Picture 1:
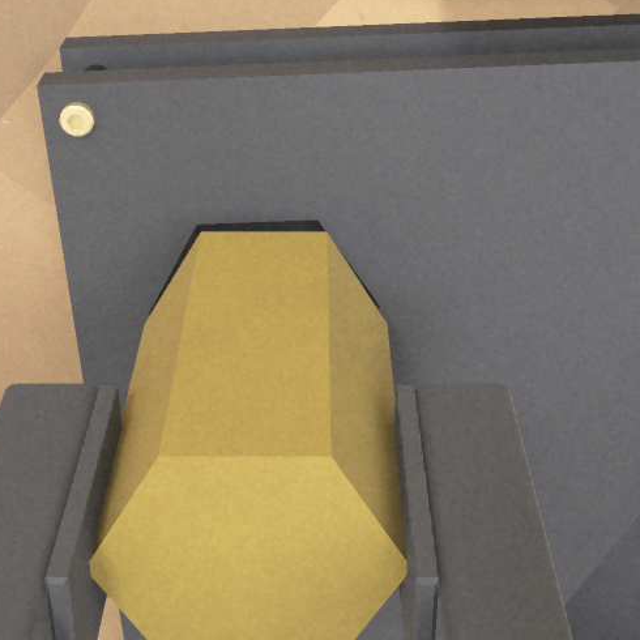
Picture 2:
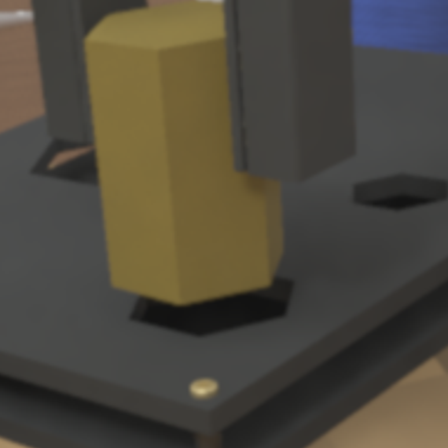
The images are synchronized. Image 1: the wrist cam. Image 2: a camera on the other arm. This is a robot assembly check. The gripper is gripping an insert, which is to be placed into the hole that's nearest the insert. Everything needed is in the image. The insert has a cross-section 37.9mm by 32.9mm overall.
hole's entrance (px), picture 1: (263, 310)
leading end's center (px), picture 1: (266, 324)
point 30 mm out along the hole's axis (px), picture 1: (254, 429)
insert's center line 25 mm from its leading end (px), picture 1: (258, 427)
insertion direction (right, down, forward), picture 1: [0.00, -0.41, 0.91]
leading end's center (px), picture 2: (198, 268)
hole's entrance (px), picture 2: (212, 299)
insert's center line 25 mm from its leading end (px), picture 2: (189, 151)
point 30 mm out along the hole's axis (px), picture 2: (202, 162)
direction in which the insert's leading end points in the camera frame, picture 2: [0.11, 0.85, 0.51]
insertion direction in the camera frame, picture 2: [0.11, 0.85, 0.51]
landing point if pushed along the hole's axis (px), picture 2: (201, 303)
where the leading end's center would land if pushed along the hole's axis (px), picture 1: (267, 296)
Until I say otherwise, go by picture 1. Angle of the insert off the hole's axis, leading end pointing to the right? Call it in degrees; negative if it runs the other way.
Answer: 0
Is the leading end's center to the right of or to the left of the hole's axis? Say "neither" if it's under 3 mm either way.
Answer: neither
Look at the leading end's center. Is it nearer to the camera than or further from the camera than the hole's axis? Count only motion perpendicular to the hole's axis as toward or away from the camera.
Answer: nearer
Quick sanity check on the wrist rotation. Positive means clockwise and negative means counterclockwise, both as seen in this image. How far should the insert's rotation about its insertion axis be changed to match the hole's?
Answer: -3°
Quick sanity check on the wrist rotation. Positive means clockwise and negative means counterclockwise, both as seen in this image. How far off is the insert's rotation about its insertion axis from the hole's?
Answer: 3°
